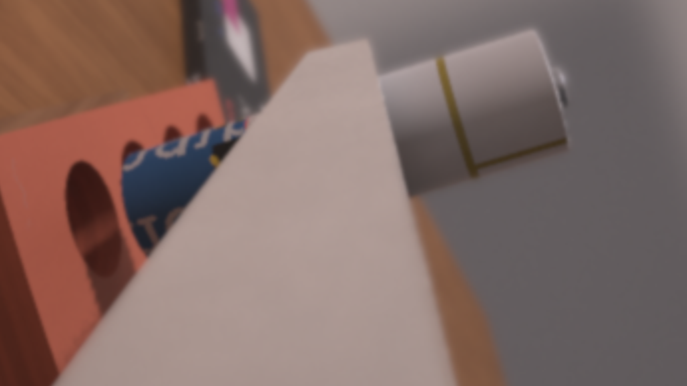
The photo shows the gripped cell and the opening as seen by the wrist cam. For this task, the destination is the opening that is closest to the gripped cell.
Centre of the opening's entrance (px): (94, 218)
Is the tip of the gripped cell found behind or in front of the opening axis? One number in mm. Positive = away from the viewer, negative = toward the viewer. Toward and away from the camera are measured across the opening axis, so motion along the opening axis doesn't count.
0.5
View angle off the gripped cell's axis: 67.2°
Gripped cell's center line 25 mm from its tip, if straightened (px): (345, 161)
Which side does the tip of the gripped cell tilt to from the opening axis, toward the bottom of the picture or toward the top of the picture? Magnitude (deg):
2.5° down
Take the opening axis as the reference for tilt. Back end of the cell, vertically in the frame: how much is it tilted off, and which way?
2.5°, up
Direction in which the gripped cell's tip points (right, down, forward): [-0.95, 0.28, 0.16]
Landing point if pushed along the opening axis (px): (97, 223)
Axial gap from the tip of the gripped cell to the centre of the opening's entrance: 6.9 mm
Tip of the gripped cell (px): (147, 211)
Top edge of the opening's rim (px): (80, 160)
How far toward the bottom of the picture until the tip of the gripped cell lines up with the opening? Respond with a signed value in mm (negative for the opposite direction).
-0.6
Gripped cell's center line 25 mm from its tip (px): (342, 152)
